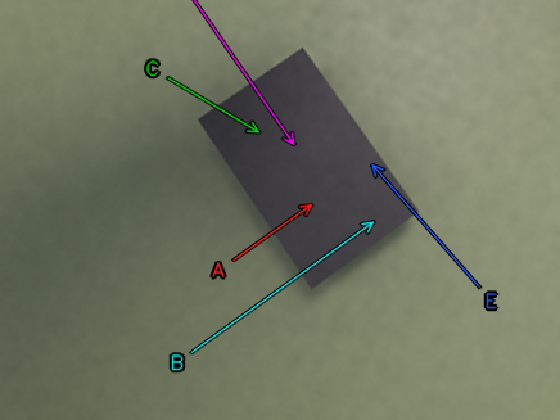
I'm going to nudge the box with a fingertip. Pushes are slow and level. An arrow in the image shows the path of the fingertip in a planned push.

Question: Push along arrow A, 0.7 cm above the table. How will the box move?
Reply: It slides, and turns counterclockwise by about 30° (seen from above).
